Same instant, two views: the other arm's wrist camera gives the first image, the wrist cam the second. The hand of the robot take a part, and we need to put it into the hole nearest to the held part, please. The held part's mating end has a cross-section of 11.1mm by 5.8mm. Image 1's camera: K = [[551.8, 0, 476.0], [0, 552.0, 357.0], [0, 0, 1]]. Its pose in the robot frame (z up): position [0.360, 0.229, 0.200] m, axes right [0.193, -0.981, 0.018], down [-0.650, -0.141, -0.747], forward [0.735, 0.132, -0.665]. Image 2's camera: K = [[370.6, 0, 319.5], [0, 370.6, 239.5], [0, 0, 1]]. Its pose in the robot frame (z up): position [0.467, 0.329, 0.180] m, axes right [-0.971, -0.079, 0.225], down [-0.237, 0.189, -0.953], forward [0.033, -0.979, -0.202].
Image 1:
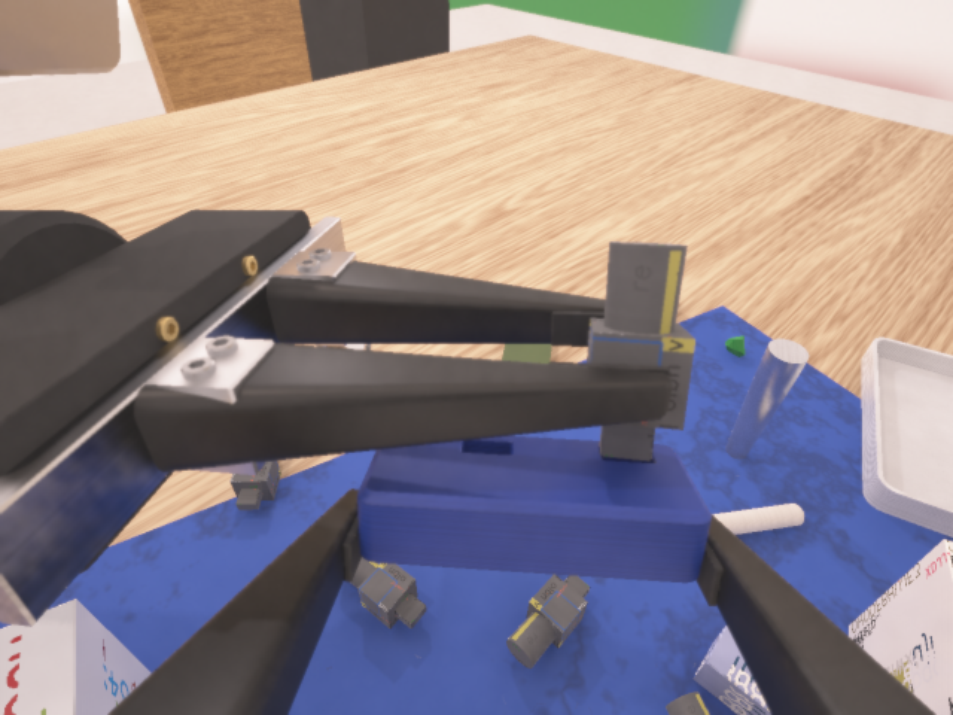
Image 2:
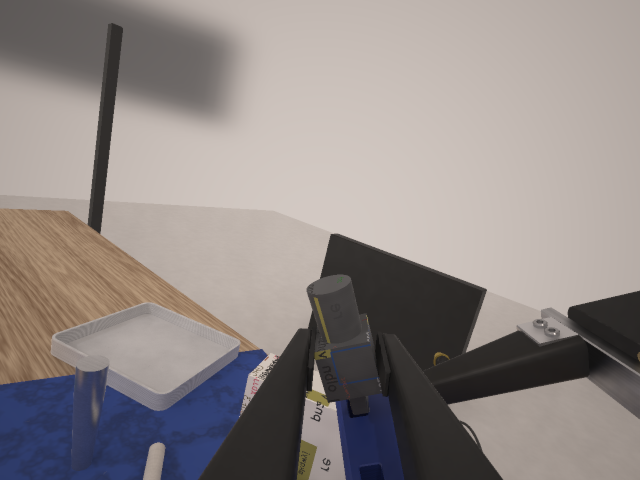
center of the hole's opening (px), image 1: (626, 454)
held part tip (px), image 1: (624, 453)
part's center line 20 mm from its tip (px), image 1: (634, 367)
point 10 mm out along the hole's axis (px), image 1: (632, 414)
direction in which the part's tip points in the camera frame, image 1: [-0.04, 0.97, 0.24]
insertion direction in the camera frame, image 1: [-0.03, 0.93, 0.35]
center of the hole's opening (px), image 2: (356, 405)
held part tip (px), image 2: (360, 403)
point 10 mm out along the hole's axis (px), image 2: (353, 380)
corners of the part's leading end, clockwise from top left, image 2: (353, 394), (367, 392), (369, 412), (353, 415)
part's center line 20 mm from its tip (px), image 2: (347, 354)
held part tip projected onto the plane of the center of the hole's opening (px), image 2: (361, 405)
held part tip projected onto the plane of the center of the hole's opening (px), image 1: (624, 457)

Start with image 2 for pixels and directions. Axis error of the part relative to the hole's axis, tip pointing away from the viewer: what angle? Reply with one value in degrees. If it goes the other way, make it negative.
+1

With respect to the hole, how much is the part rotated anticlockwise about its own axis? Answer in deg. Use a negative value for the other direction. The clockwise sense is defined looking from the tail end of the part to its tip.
-7

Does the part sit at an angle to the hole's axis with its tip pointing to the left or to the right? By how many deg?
right, 7°

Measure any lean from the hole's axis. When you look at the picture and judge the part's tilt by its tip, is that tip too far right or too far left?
The tip is too far right.

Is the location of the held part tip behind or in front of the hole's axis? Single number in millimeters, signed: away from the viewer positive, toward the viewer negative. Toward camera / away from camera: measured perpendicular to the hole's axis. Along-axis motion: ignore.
-0.7

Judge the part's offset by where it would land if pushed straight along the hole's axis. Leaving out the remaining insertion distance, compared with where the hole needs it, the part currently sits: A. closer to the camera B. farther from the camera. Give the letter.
A

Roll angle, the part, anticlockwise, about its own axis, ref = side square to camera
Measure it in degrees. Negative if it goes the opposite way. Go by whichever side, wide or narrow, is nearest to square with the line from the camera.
-8
